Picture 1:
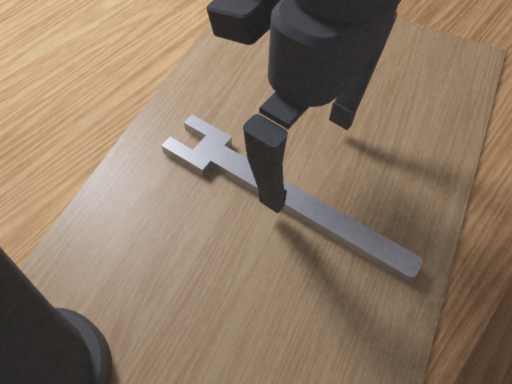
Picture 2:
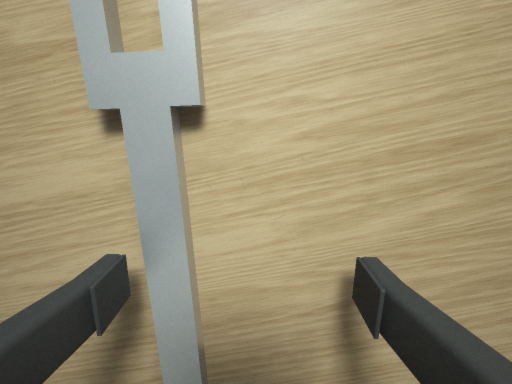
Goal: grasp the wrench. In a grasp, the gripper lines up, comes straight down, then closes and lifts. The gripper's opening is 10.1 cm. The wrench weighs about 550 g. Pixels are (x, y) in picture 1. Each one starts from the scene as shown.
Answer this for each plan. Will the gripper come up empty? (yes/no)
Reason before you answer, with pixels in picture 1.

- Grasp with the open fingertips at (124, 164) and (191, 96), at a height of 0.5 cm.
Way in: clear.
Between the pads: nothing. They close 0.8 cm to the side of it.
Answer: yes

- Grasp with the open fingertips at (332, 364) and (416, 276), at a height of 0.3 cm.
Way in: a finger hits the wrench at (410, 263).
Answer: yes
